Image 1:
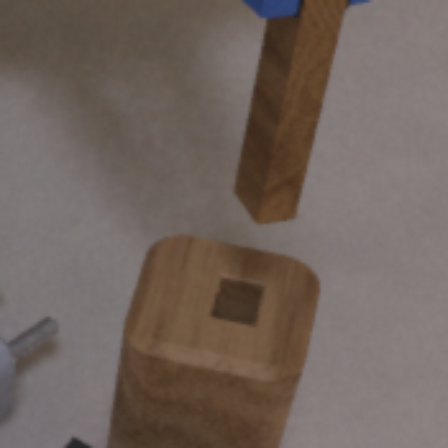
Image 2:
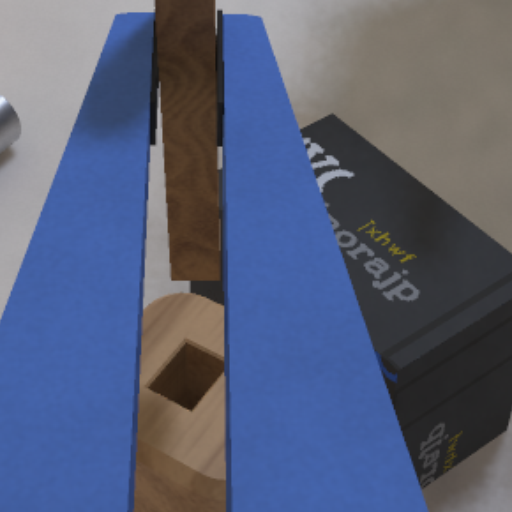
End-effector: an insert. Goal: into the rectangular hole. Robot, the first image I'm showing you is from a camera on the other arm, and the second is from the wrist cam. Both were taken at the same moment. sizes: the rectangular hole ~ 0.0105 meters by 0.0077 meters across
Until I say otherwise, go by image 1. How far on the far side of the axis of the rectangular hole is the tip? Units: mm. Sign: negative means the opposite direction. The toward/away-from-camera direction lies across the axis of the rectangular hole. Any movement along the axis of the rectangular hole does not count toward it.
-2
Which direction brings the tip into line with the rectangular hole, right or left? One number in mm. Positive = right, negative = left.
-1
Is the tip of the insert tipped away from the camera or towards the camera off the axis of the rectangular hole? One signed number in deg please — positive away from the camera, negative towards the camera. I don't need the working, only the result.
-6
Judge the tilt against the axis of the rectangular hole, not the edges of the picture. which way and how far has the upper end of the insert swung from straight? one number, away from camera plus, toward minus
+6°
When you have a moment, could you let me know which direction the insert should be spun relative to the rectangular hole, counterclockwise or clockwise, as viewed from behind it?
Clockwise
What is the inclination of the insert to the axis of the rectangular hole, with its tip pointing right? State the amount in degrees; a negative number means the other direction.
1
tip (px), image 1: (263, 206)
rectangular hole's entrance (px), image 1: (238, 299)
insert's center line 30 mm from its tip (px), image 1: (301, 31)
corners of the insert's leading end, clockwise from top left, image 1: (232, 193), (270, 187), (294, 220), (256, 226)
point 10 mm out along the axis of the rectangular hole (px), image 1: (248, 257)
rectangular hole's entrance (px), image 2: (188, 374)
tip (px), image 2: (195, 255)
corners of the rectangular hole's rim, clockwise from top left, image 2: (186, 340), (229, 362), (191, 409), (147, 386)
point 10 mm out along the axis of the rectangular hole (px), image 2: (189, 328)
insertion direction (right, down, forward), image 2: [-0.02, 0.79, 0.62]
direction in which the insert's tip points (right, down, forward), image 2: [0.03, 0.72, 0.69]
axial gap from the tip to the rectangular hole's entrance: 23 mm
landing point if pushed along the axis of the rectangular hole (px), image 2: (193, 363)
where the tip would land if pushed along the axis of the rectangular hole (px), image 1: (239, 308)
